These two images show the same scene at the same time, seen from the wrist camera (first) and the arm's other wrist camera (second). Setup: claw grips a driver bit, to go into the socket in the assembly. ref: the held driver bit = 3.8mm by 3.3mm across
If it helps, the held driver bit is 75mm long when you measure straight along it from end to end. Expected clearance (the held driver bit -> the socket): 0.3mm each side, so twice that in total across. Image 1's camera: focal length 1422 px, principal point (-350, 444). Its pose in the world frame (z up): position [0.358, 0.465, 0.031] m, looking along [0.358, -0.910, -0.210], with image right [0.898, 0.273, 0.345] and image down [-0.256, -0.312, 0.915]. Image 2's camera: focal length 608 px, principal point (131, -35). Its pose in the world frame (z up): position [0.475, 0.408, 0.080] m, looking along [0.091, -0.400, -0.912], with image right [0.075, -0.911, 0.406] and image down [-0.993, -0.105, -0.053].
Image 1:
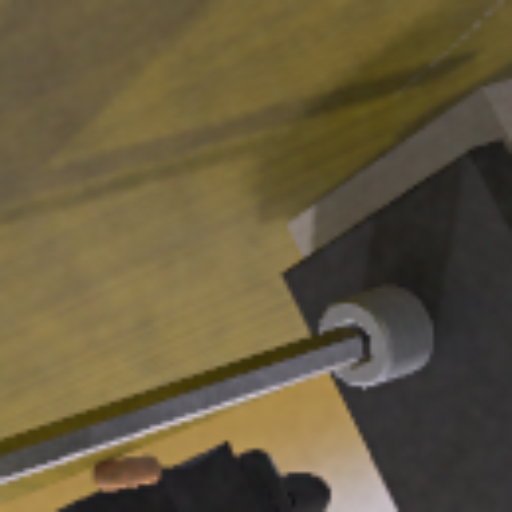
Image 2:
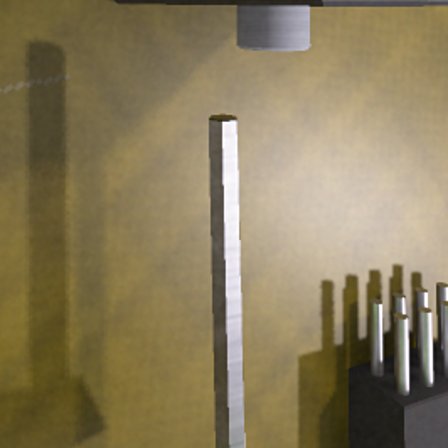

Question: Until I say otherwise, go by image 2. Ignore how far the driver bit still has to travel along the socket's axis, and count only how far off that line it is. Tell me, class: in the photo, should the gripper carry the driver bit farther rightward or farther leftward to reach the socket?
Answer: It should carry it farther rightward.
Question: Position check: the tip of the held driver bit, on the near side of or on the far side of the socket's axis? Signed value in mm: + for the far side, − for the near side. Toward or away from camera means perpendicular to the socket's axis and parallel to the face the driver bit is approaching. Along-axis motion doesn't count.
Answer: -5.4
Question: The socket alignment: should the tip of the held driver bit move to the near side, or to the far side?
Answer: far side
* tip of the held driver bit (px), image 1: (349, 343)
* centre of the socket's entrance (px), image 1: (351, 344)
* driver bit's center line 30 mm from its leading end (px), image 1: (73, 437)
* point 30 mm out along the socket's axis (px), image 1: (99, 428)
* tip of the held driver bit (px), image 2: (222, 116)
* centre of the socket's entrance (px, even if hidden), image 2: (273, 48)
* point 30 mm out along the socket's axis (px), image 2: (275, 294)
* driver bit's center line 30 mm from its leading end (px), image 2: (228, 379)
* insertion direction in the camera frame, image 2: [0.00, -1.00, 0.06]
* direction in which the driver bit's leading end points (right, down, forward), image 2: [-0.02, -1.00, 0.05]
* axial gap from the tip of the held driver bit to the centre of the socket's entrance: 7.7 mm
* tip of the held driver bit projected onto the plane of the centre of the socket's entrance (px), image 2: (222, 51)
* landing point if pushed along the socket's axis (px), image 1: (414, 322)
